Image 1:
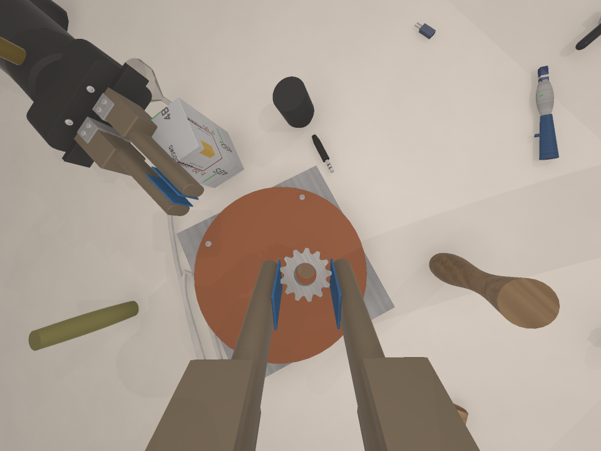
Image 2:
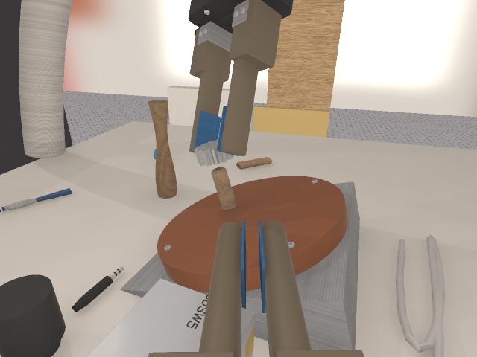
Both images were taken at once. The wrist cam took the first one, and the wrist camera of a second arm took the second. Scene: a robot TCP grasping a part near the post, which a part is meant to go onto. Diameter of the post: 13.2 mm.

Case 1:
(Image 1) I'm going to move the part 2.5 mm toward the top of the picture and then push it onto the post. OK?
No. Swing the part's rear end 4 deg right, pivoting on its leading end. Then make that move, and guide it straight on.
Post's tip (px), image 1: (306, 269)
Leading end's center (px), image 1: (306, 273)
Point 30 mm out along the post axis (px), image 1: (306, 270)
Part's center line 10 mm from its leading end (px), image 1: (305, 274)
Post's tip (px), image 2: (217, 168)
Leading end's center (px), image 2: (217, 158)
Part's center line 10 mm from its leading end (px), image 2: (214, 147)
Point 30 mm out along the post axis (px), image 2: (207, 134)
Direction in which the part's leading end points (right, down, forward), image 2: [0.22, 0.91, 0.35]
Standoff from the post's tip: 8.1 mm
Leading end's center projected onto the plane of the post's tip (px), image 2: (220, 167)
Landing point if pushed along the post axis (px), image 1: (306, 273)

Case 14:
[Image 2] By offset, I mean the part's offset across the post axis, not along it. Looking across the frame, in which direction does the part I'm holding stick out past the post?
To the right.

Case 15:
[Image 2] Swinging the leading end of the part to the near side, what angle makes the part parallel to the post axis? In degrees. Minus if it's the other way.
3

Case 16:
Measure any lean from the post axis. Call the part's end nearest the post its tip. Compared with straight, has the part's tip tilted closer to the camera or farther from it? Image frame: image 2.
Farther from the camera.
